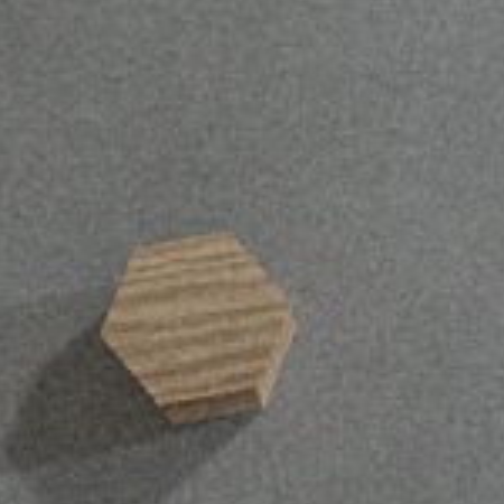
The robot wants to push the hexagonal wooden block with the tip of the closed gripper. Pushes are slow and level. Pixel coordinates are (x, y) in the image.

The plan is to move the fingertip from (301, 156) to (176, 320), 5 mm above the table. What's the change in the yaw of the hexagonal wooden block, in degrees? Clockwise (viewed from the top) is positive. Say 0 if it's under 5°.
-26
